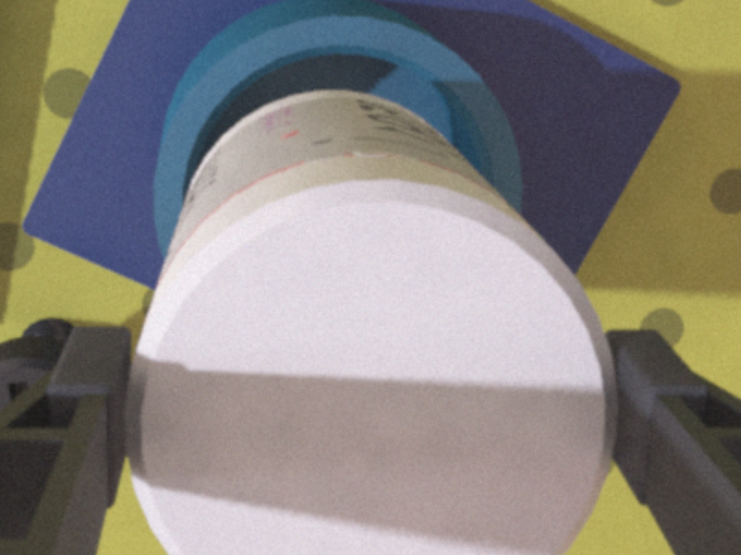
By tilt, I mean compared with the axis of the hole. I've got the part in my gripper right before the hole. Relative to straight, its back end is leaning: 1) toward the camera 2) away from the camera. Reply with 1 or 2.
1
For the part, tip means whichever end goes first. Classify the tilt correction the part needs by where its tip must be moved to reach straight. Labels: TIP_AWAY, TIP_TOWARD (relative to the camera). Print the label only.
TIP_TOWARD
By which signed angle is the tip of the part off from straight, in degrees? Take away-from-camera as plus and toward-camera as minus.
+5°
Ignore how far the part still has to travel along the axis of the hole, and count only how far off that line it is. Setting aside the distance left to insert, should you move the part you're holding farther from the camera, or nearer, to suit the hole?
Farther
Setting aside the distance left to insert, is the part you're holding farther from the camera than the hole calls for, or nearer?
Nearer
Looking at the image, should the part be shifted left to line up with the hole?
No
